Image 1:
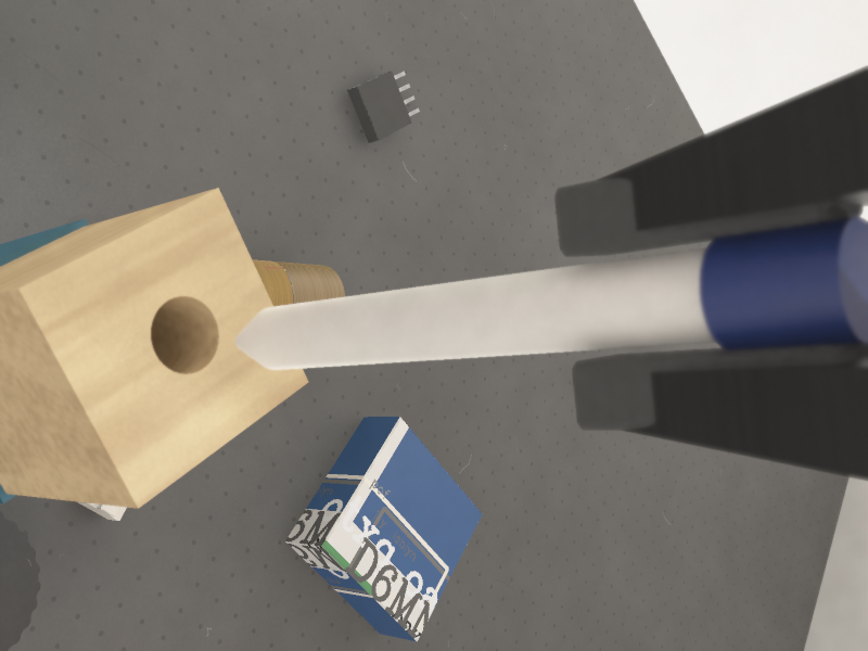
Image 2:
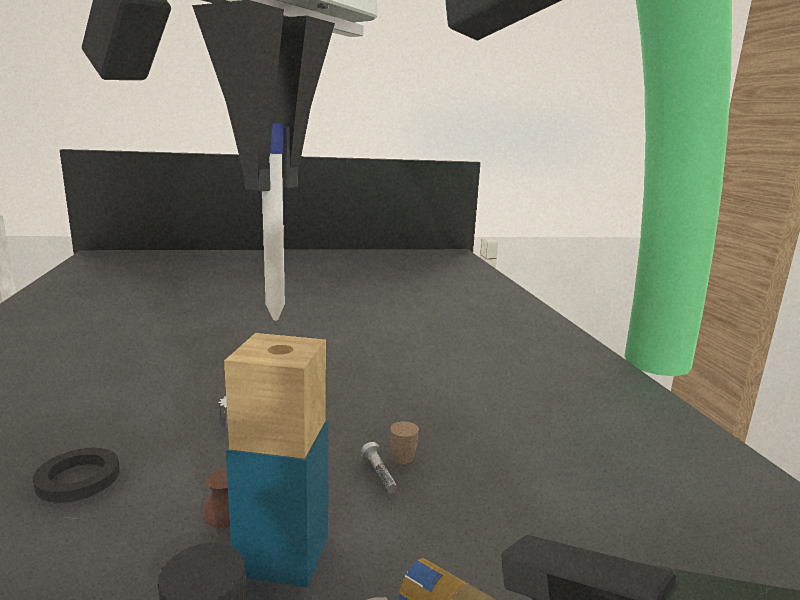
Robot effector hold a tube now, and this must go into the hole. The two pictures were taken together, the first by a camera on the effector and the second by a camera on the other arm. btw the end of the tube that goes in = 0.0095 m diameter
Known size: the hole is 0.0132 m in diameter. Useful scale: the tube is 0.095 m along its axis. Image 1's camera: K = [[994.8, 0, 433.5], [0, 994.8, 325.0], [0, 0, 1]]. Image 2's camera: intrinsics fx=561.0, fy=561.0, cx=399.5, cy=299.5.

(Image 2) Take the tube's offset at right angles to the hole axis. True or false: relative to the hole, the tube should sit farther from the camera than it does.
True

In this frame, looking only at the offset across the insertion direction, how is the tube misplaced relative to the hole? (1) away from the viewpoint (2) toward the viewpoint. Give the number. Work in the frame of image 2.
2

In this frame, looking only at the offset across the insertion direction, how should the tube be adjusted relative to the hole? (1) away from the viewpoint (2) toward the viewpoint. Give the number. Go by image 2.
1

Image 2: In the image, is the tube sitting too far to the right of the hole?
No

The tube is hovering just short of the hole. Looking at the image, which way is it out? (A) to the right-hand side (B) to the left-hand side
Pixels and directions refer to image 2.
B

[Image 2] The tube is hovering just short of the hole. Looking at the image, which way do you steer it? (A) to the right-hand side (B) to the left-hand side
A
